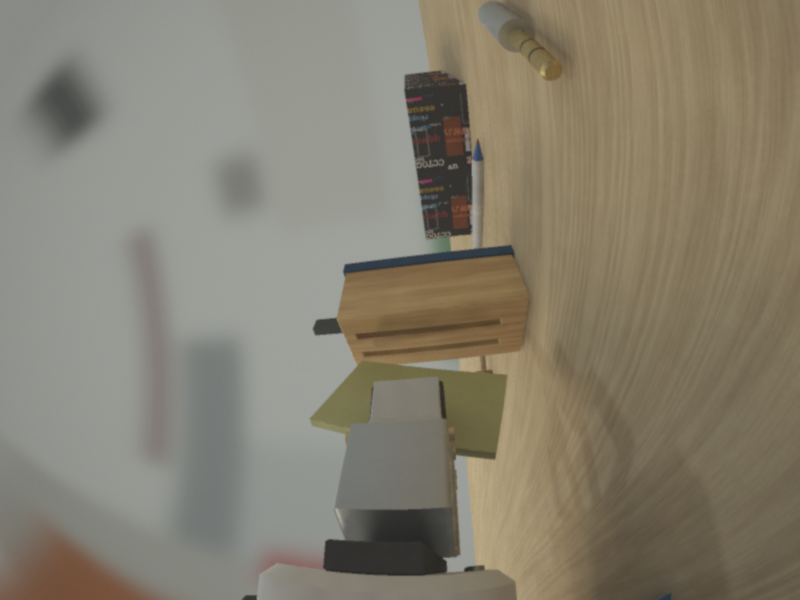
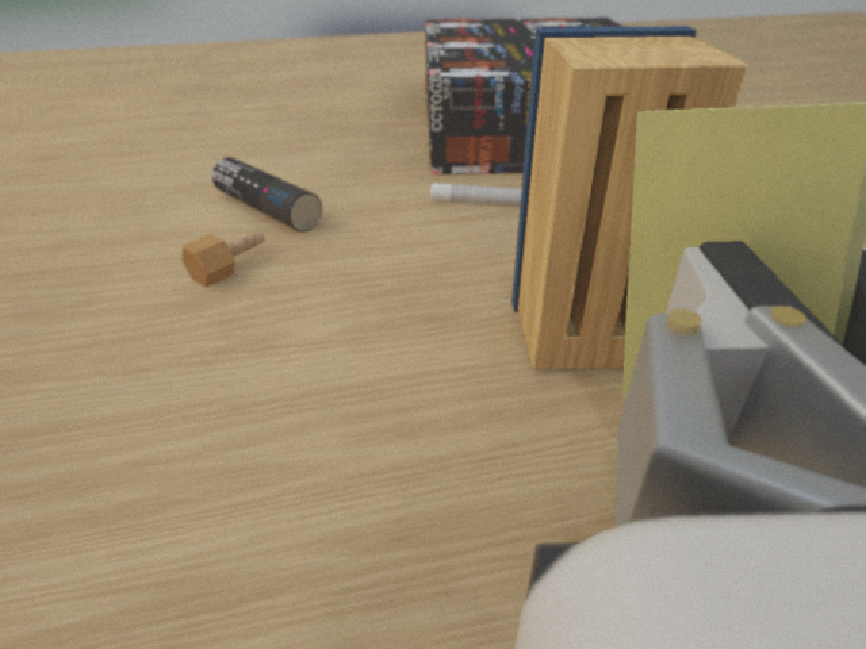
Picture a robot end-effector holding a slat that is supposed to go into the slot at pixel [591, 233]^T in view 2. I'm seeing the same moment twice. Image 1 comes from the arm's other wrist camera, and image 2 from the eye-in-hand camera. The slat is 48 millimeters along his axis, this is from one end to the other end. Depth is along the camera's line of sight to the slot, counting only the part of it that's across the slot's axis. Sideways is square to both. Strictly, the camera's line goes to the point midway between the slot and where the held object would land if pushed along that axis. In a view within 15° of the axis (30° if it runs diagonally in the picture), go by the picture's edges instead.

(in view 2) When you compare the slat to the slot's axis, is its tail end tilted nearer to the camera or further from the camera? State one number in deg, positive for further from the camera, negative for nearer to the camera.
0
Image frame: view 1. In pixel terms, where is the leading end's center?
(431, 371)
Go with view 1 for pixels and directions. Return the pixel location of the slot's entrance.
(431, 349)
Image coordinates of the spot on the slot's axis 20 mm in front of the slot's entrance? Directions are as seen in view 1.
(433, 382)
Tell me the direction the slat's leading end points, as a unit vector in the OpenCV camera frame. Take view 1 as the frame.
[0.33, -0.31, 0.89]
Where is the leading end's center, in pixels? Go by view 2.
(634, 266)
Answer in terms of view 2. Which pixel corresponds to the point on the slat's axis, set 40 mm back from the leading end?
(797, 312)
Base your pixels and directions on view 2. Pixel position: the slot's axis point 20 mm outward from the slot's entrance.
(612, 273)
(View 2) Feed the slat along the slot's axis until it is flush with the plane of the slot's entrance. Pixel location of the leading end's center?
(614, 231)
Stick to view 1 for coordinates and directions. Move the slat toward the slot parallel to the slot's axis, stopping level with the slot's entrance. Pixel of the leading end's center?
(429, 342)
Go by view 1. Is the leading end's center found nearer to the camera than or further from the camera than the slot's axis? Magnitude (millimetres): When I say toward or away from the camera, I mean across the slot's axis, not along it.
nearer, 5.8 mm
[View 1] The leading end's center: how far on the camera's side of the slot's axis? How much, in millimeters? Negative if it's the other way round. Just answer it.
5.8
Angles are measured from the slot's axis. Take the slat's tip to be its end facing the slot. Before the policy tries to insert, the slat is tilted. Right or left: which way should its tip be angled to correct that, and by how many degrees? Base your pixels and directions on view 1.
Left, 17 degrees
